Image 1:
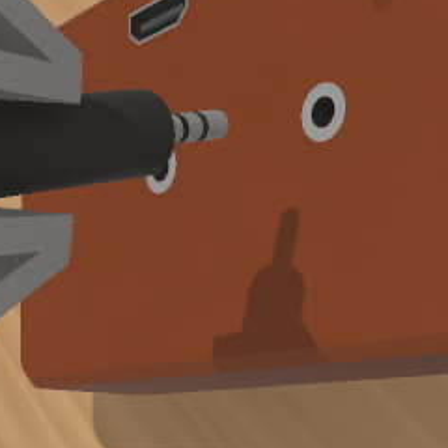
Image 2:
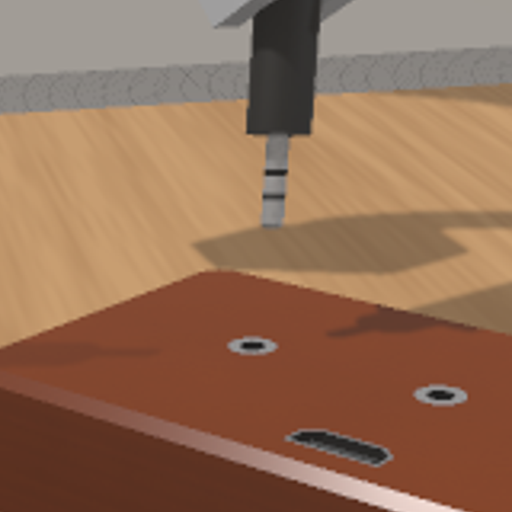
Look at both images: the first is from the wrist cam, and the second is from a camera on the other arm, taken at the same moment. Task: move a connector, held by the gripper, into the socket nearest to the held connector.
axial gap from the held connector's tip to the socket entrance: 17.5 mm
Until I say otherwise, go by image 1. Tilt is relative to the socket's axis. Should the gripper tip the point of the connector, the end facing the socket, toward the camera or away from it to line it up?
Toward the camera
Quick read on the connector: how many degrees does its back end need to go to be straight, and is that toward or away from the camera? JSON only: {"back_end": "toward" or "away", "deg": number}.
{"back_end": "away", "deg": 15.0}
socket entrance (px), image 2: [252, 346]
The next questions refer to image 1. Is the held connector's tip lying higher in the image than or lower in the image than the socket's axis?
lower
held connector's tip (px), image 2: [271, 228]
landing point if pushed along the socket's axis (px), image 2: [266, 337]
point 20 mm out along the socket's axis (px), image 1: [198, 86]
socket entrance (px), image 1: [323, 112]
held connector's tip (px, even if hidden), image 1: [219, 124]
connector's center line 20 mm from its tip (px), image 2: [281, 92]
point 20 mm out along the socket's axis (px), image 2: [258, 219]
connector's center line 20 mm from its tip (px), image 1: [103, 136]
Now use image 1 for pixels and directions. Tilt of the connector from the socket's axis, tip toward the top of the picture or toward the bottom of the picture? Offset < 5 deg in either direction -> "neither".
up
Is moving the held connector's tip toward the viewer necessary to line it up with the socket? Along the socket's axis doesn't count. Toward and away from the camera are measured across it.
no
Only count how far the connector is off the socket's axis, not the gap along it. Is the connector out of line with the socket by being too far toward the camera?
Yes
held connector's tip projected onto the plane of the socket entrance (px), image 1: [329, 144]
